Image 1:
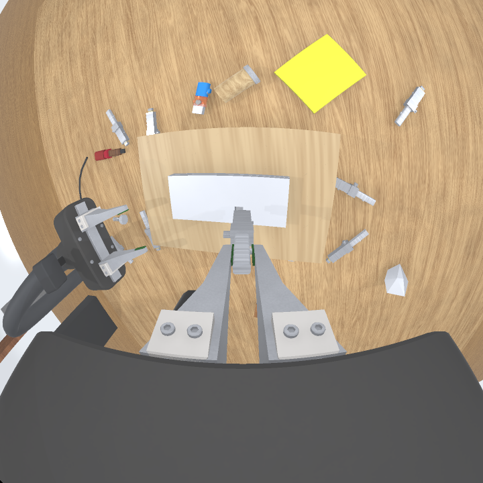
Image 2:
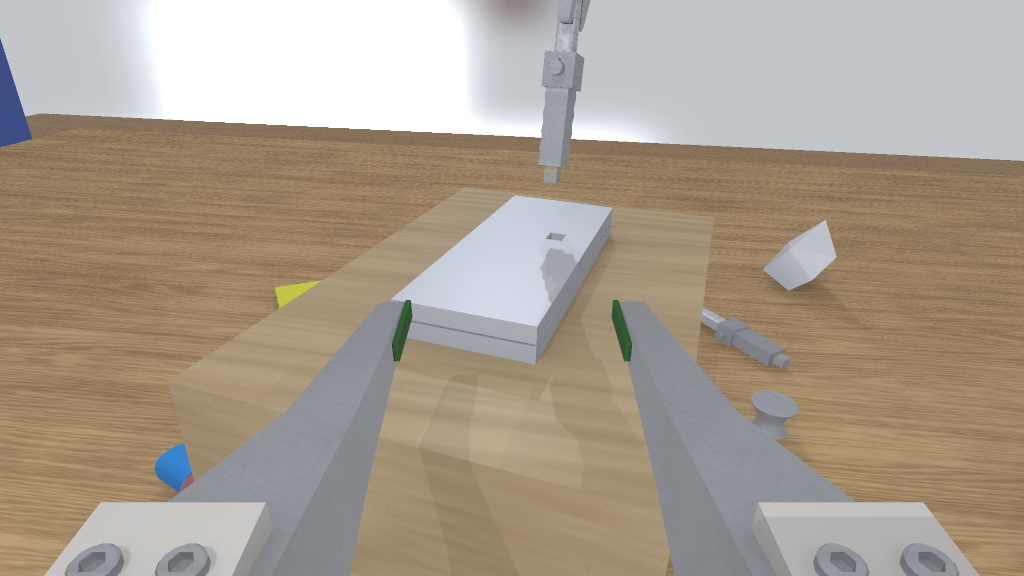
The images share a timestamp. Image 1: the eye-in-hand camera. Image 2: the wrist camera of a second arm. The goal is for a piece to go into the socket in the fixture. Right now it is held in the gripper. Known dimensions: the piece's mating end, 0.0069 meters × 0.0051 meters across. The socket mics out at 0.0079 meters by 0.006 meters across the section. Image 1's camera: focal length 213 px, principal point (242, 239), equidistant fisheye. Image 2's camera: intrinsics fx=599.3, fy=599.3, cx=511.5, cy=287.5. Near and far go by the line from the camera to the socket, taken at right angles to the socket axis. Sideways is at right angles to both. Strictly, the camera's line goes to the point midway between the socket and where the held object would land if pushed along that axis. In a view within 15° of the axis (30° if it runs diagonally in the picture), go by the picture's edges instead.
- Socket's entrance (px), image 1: (238, 210)
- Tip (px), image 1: (242, 212)
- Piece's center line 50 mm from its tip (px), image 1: (241, 240)
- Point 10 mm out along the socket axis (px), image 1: (236, 213)
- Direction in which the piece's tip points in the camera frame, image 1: [0.00, -0.47, 0.88]
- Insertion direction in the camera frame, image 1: [0.20, -0.46, 0.86]
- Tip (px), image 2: (551, 182)
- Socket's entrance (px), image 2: (556, 236)
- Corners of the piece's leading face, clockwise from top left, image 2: (543, 182), (547, 181), (559, 182), (555, 183)
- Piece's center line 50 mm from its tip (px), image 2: (565, 48)
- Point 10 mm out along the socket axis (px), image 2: (557, 212)
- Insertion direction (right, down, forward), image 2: [-0.03, 0.90, 0.43]
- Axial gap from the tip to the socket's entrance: 19.4 mm
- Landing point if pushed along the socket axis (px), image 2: (549, 228)
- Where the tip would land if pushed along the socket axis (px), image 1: (246, 205)
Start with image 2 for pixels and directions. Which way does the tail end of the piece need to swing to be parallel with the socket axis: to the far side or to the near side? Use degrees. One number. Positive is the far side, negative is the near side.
-11
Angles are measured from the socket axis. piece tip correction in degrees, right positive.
3
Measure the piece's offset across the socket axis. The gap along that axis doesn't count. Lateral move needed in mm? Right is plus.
3.1 mm
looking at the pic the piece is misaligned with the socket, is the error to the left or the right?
to the left
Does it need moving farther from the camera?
No.
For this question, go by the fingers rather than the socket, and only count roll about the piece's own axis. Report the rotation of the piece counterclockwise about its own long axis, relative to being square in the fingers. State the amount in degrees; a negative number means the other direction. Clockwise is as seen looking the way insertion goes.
0
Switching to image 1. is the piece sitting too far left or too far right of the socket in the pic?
too far right
